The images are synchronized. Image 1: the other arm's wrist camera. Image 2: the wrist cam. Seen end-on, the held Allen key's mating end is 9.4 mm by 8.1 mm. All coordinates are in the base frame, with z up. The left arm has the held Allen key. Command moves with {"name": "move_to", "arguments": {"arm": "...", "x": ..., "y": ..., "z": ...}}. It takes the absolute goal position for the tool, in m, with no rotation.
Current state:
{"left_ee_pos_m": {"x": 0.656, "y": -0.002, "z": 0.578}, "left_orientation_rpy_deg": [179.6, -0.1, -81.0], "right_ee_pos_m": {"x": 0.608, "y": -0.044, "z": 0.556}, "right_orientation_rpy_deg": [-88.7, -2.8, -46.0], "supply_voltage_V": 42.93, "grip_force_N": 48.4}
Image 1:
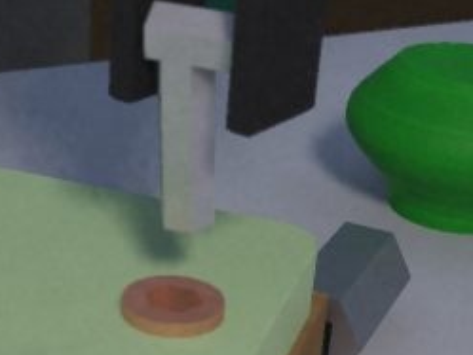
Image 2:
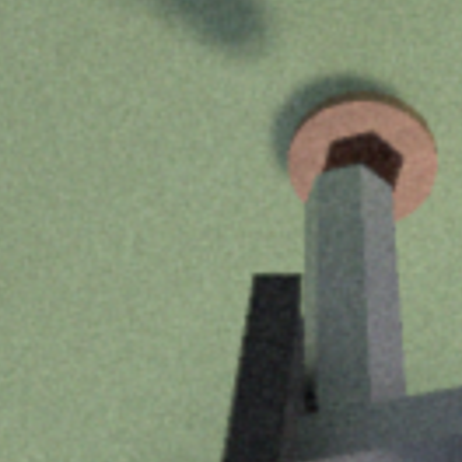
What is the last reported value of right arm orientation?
[-88.7, -2.8, -46.0]
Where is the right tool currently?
{"x": 0.608, "y": -0.044, "z": 0.556}
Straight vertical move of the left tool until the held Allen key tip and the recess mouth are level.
{"name": "move_to", "arguments": {"arm": "left", "x": 0.656, "y": -0.002, "z": 0.566}}
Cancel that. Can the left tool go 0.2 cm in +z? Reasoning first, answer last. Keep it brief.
Now at {"x": 0.656, "y": -0.002, "z": 0.578}
Move by {"x": 0.000, "y": 0.000, "z": 0.002}
x: 0.656 + 0.000 = 0.656
y: -0.002 + 0.000 = -0.002
z: 0.578 + 0.002 = 0.580
Answer: {"name": "move_to", "arguments": {"arm": "left", "x": 0.656, "y": -0.002, "z": 0.580}}
